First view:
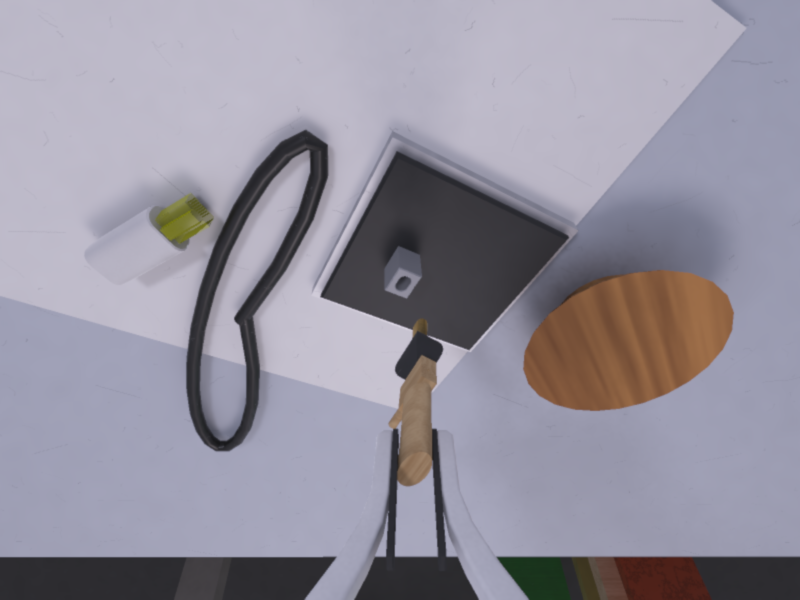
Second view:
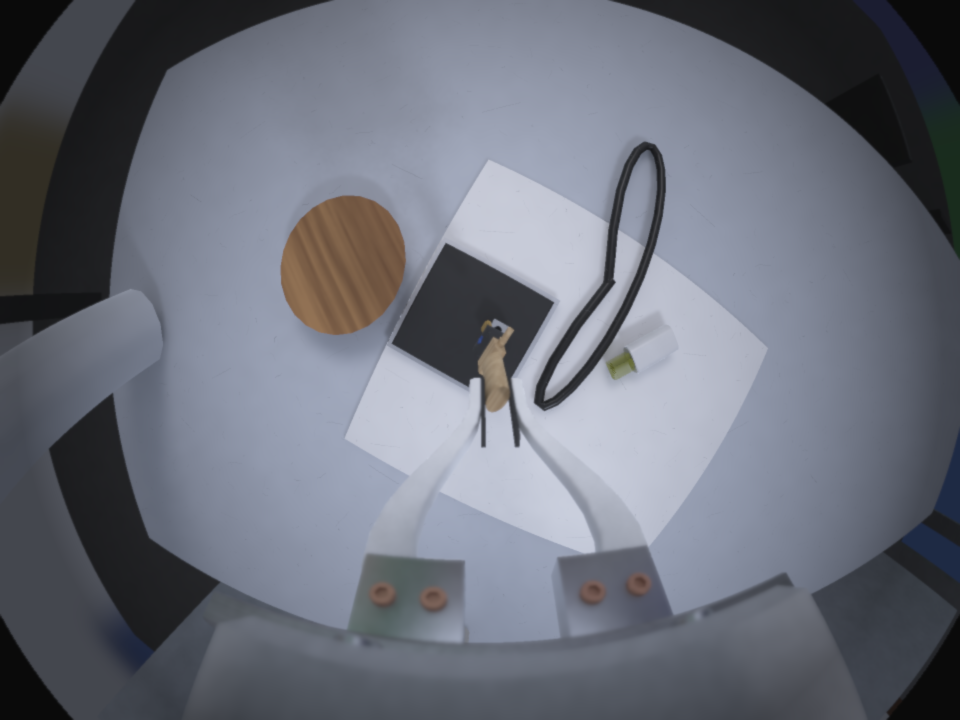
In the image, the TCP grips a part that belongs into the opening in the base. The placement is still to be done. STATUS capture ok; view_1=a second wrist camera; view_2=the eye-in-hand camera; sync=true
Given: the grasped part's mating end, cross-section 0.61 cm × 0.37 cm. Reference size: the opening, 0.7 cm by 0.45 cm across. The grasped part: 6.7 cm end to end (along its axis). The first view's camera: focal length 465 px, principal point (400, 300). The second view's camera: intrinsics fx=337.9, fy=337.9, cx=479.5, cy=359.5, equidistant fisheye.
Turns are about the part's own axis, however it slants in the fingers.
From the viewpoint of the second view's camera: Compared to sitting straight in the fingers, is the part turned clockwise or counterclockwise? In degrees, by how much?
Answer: clockwise, 30°

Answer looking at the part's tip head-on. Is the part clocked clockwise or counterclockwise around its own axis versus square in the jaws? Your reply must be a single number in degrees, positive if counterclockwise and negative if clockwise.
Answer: +30

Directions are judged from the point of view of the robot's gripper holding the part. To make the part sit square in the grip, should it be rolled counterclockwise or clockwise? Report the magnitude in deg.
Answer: counterclockwise, 30°
